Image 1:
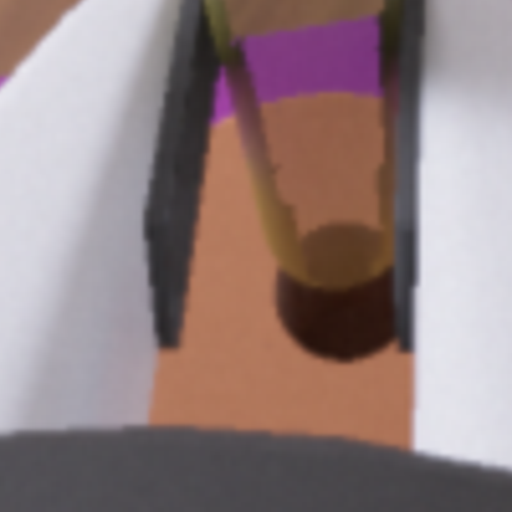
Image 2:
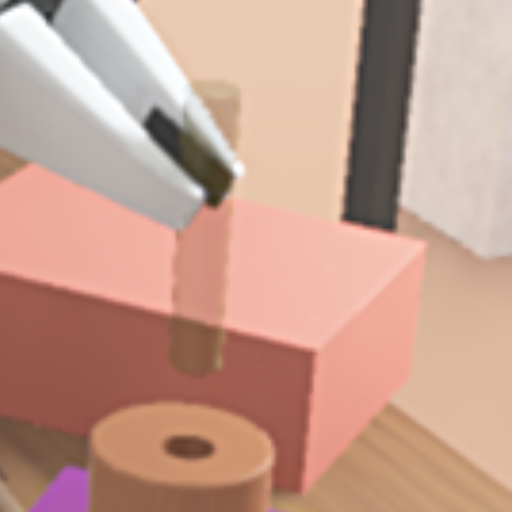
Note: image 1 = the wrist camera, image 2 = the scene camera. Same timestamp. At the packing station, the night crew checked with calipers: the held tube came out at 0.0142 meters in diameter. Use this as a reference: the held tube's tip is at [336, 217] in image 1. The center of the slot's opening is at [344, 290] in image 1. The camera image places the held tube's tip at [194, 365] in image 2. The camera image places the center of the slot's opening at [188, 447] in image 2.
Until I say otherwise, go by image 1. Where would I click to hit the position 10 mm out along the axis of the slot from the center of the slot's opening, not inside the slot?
[340, 263]
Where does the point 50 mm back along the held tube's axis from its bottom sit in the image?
[306, 6]
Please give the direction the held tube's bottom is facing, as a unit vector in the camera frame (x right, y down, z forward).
[0.01, 0.49, 0.87]
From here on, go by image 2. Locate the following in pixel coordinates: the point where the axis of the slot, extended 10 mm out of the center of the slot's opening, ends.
[190, 414]
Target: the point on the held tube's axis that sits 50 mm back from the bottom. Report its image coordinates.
[206, 186]
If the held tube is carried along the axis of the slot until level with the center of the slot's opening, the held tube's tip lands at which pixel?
[188, 447]
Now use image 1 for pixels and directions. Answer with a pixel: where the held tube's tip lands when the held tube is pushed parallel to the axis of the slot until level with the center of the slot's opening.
[346, 289]
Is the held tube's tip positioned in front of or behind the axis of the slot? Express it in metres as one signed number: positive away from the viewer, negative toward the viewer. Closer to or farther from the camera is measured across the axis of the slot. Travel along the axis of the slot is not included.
0.0001
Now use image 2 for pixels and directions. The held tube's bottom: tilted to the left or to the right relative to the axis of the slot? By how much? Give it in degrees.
0.0°
